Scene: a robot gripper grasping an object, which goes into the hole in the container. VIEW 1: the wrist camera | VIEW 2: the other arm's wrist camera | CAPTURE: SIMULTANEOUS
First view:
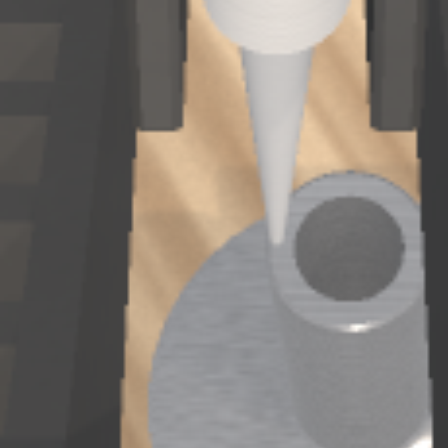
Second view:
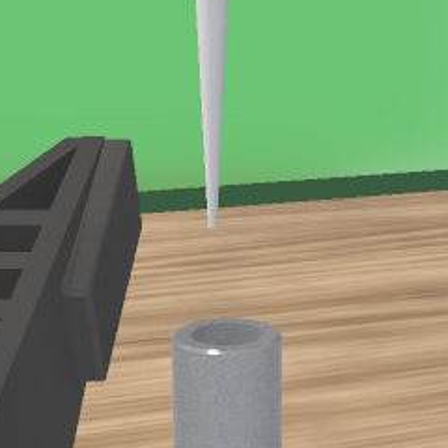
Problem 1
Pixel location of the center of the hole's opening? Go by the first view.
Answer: (349, 248)

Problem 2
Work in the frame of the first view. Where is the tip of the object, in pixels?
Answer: (276, 237)

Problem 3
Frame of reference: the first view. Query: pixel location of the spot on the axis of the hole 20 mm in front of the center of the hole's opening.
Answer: (342, 167)

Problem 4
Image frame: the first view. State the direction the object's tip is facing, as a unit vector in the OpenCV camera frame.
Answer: [0.00, 0.48, 0.88]

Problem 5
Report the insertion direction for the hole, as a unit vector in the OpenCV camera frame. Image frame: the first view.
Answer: [0.05, 0.46, 0.89]

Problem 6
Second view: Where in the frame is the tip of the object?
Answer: (212, 227)

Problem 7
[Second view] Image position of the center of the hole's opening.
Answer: (226, 333)

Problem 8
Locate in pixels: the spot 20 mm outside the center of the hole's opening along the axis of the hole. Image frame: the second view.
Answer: (225, 178)

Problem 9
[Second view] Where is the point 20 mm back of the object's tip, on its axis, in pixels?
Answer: (212, 73)

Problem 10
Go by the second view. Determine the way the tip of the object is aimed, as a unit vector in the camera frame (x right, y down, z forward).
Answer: [-0.03, 0.96, 0.27]

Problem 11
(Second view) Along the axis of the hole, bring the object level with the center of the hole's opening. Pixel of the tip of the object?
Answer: (213, 320)

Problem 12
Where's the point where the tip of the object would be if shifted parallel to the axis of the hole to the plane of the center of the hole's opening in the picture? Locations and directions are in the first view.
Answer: (284, 284)

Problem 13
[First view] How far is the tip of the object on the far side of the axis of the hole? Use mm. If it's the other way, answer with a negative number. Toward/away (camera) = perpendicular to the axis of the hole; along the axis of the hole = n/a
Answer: -2

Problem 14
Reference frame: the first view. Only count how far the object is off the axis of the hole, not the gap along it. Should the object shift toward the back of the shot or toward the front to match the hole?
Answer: Toward the back

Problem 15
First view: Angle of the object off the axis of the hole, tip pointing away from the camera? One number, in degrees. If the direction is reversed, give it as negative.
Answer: -1

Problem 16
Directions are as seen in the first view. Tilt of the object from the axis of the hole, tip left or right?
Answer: left

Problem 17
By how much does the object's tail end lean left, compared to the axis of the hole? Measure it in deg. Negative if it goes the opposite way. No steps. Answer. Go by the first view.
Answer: -3

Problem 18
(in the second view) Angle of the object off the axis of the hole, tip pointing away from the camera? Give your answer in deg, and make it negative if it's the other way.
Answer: 3

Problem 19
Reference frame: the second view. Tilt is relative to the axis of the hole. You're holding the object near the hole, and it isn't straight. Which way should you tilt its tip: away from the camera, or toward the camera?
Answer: toward

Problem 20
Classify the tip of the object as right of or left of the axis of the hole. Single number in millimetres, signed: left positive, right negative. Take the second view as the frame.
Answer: 2

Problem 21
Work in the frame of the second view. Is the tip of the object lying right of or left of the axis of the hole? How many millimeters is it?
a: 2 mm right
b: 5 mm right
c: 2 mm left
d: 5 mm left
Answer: c
